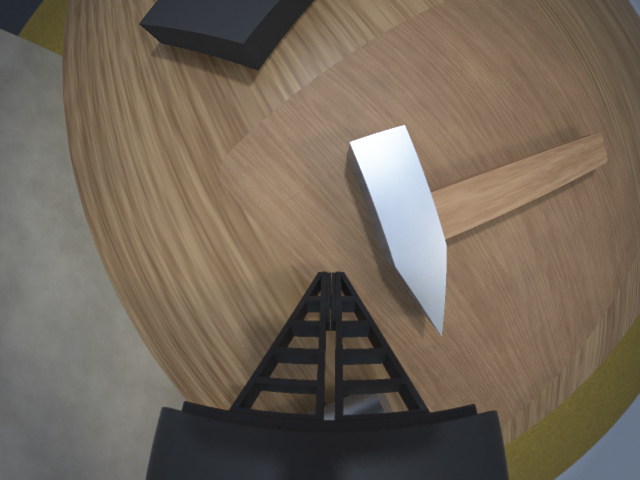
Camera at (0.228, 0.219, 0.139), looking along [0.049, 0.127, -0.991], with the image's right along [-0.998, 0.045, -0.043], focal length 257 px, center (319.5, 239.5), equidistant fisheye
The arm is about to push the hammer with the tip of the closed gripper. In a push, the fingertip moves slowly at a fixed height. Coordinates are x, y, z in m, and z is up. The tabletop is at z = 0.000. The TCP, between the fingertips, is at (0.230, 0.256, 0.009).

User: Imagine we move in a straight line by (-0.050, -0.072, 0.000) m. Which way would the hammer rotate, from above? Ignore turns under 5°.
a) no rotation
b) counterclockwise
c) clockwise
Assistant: c
